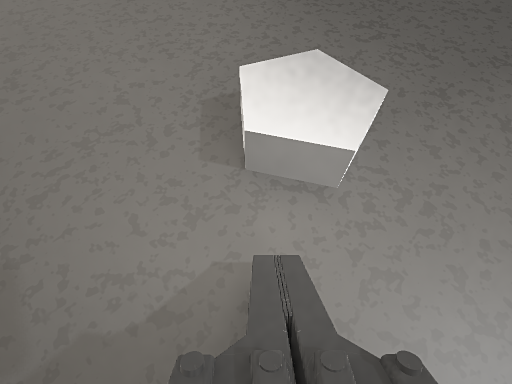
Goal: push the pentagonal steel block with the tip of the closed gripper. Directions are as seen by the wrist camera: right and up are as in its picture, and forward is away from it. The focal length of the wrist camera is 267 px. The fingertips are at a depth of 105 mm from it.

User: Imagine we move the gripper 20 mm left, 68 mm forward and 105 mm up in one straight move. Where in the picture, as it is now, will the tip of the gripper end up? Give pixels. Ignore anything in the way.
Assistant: (236, 80)

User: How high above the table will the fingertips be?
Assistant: 13 mm

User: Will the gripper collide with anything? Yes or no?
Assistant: Yes
